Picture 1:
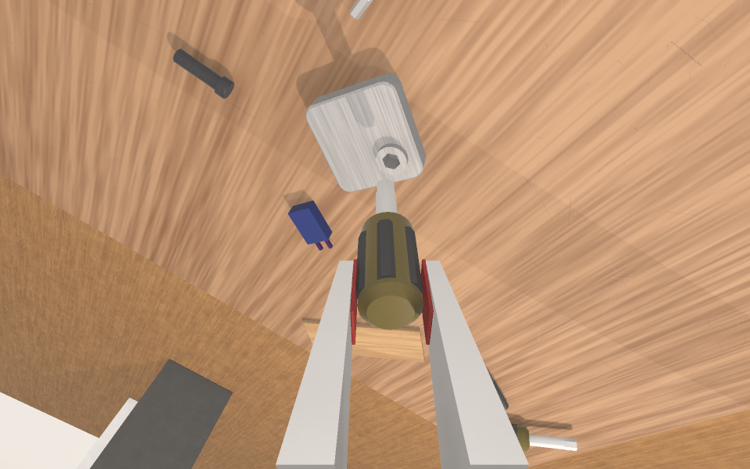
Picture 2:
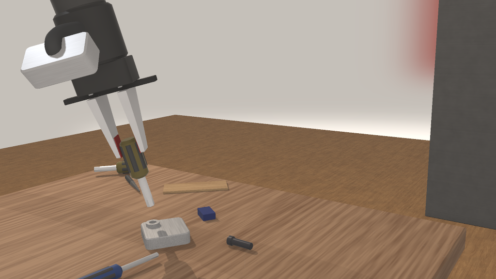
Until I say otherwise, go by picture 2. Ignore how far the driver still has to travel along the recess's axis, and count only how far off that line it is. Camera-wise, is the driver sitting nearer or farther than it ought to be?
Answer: farther
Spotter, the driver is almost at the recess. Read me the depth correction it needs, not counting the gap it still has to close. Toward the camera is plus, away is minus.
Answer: +2.7 mm
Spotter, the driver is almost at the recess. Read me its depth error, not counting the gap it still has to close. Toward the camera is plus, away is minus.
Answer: -2.7 mm
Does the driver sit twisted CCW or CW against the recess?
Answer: It sits twisted 22° CW.
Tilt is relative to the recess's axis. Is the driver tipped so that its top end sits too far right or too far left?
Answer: left
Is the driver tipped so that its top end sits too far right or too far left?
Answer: left
